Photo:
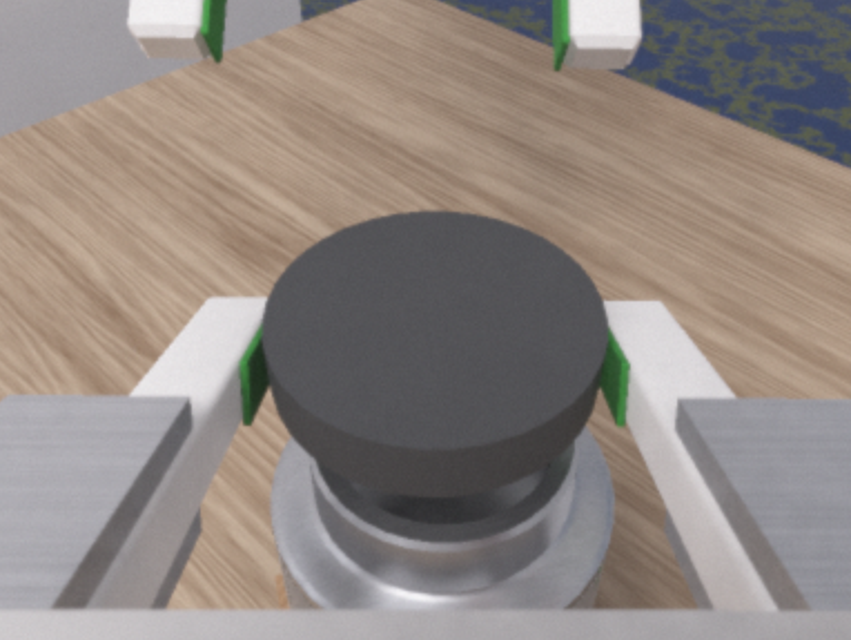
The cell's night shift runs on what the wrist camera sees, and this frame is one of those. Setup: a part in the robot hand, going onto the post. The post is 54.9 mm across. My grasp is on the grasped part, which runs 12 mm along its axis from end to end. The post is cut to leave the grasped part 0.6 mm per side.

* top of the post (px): [444, 427]
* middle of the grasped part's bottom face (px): [435, 361]
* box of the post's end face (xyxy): [312, 336, 574, 542]
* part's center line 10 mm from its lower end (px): [435, 321]
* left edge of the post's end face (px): [313, 426]
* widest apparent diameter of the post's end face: 262 px
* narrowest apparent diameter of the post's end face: 206 px
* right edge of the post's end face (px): [574, 429]
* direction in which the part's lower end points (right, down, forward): [-0.02, 0.75, 0.66]
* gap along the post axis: 21.9 mm
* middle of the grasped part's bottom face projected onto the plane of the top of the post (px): [434, 437]
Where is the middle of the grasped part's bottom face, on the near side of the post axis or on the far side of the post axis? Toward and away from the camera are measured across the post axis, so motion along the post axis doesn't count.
near side
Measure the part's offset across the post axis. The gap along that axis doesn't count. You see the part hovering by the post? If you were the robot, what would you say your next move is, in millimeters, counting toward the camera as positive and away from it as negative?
-2.5 mm
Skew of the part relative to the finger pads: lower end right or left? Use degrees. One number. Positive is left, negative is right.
0
